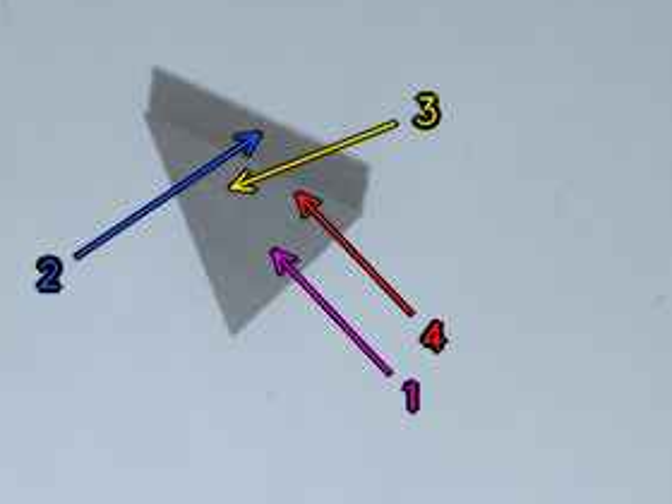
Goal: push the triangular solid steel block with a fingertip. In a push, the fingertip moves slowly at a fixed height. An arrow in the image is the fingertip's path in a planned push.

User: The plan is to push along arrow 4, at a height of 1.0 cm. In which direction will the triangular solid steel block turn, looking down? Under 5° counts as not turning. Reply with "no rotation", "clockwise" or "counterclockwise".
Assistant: counterclockwise
